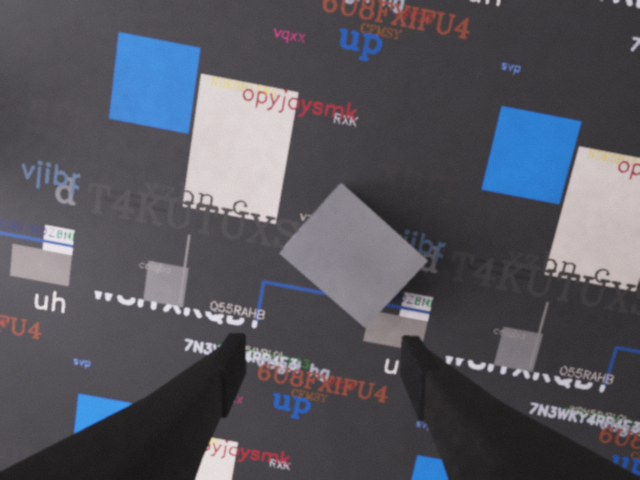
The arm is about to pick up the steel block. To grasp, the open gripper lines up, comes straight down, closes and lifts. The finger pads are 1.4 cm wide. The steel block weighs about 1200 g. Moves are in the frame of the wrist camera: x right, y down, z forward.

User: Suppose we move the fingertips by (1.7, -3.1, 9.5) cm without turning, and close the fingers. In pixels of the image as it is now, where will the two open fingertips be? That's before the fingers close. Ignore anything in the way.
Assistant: (301, 259) and (394, 260)

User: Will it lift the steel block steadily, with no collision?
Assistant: No.
